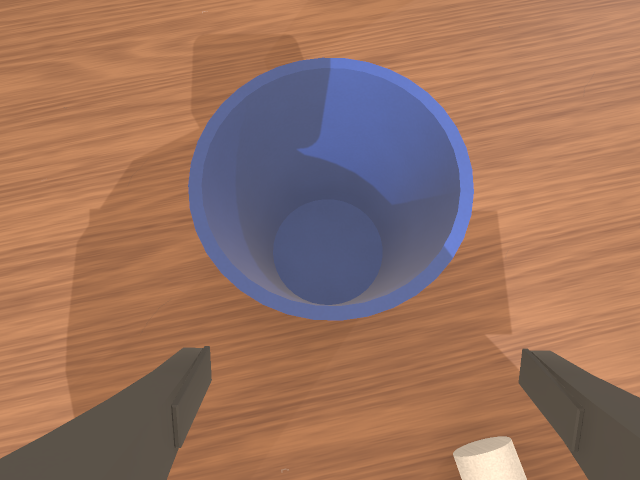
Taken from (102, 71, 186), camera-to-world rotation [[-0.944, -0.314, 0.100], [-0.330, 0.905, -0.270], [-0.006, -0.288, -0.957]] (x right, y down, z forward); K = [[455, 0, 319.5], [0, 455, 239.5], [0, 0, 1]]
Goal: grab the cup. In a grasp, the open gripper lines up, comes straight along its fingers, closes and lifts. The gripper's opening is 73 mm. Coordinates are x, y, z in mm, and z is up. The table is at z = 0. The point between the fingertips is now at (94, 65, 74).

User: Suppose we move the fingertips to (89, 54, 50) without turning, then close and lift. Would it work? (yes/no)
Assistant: no

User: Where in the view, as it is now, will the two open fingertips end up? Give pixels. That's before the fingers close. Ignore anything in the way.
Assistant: (259, 334) and (508, 336)

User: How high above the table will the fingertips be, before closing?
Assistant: 50 mm
